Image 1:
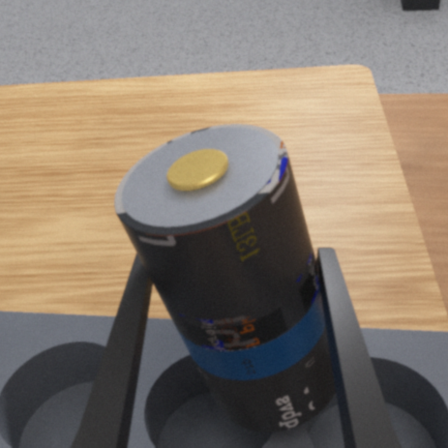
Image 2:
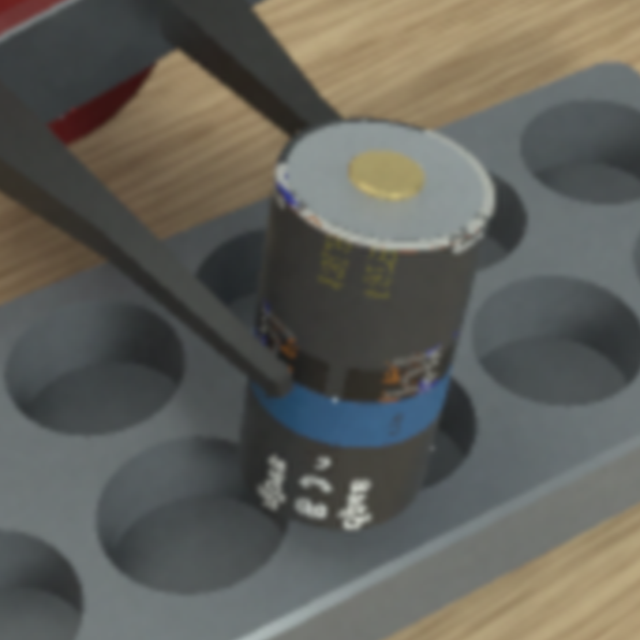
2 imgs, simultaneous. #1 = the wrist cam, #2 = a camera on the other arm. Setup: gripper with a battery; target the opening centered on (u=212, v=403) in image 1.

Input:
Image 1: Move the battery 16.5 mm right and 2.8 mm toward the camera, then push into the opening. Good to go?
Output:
No. That move goes the wrong way. Tilt the battery's back end 11 degrees right, pivoting on its lower end. Move the battery 16.5 mm left and 2.8 mm toward the camera. Then guide it straight in.

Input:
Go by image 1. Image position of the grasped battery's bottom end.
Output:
(275, 370)

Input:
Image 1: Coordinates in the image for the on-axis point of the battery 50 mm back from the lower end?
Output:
(216, 217)

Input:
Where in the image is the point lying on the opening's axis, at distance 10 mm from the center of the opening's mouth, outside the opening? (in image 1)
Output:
(207, 379)

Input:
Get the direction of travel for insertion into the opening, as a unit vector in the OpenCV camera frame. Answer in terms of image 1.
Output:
[0.09, 0.79, 0.61]

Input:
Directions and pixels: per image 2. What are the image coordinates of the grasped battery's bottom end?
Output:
(331, 460)

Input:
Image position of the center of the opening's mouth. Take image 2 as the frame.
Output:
(384, 421)

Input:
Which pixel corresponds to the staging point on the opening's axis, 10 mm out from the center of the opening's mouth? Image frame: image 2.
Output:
(385, 386)

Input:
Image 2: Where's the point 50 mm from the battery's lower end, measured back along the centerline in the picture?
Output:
(374, 236)

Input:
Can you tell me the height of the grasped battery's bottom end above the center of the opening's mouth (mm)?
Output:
5.9 mm

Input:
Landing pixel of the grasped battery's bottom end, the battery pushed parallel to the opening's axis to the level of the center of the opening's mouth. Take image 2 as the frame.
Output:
(331, 480)

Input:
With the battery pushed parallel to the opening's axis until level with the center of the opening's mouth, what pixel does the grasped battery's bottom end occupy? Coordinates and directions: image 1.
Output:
(276, 385)
